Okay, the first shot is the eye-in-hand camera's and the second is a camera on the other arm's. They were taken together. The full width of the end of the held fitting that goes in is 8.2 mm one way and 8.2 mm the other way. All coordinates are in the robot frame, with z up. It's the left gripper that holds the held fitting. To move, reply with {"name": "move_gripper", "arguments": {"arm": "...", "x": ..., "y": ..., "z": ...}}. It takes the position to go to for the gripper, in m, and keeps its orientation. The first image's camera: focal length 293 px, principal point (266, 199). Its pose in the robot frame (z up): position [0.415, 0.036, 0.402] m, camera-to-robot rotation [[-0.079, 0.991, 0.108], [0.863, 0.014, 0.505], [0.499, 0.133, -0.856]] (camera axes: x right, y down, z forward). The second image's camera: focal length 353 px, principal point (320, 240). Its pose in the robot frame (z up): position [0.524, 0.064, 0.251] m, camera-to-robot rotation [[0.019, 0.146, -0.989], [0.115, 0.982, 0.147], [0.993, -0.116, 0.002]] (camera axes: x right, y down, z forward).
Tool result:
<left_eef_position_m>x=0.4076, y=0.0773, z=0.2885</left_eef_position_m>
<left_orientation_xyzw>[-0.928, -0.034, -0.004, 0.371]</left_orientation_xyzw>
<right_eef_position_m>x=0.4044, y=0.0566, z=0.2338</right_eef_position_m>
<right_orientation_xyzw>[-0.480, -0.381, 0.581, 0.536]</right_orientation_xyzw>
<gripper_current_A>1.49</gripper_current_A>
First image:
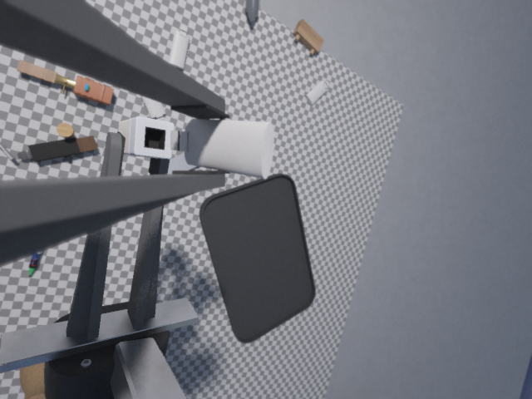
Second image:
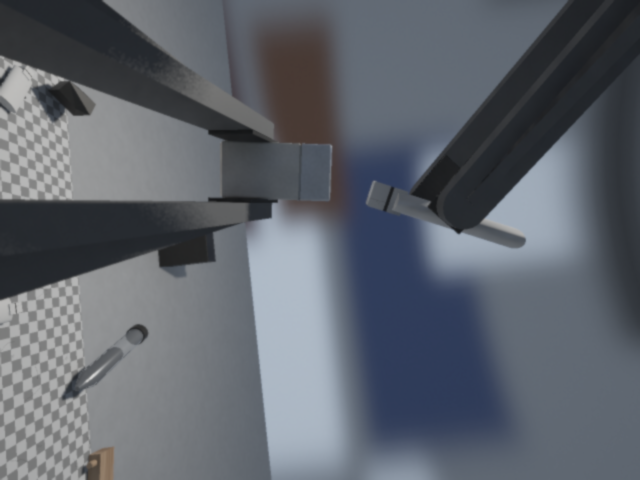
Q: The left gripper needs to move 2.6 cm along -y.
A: {"name": "move_gripper", "arguments": {"arm": "left", "x": 0.4076, "y": 0.0513, "z": 0.2885}}

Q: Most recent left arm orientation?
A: [-0.928, -0.034, -0.004, 0.371]

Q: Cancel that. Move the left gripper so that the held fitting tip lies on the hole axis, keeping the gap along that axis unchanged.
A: {"name": "move_gripper", "arguments": {"arm": "left", "x": 0.4071, "y": 0.0720, "z": 0.2893}}
